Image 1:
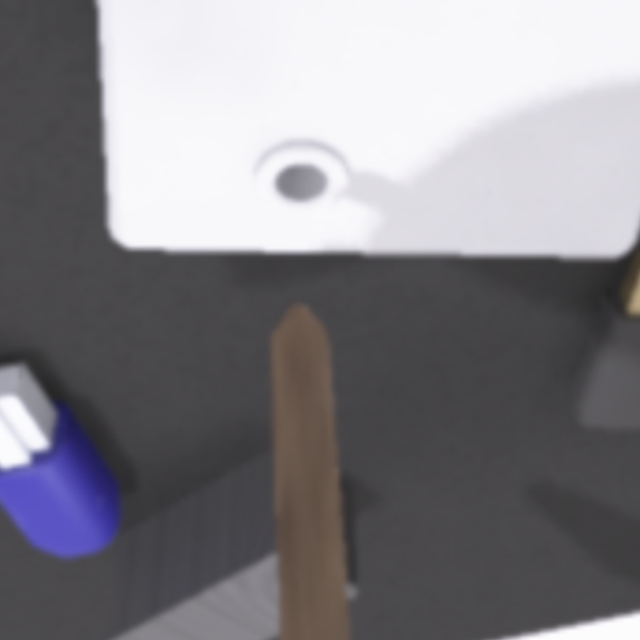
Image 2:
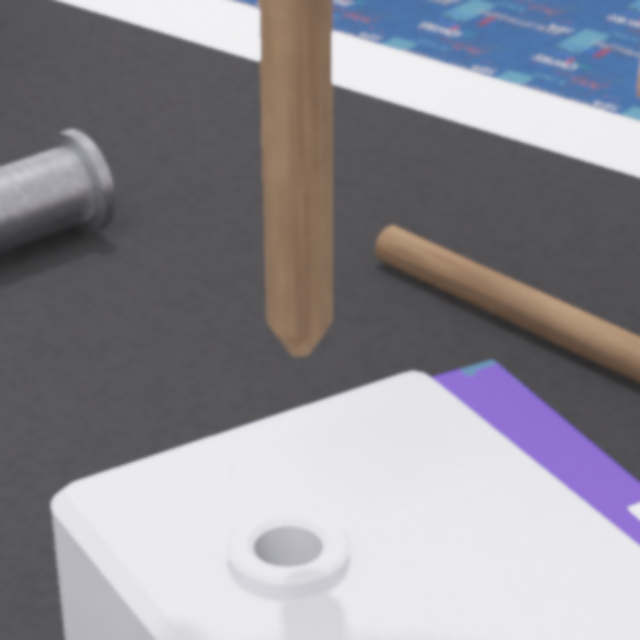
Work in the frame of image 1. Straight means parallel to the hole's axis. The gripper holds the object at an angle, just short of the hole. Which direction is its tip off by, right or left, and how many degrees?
Left, 2 degrees
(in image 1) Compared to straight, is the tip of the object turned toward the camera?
Yes
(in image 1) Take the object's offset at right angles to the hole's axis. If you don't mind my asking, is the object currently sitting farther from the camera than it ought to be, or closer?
closer
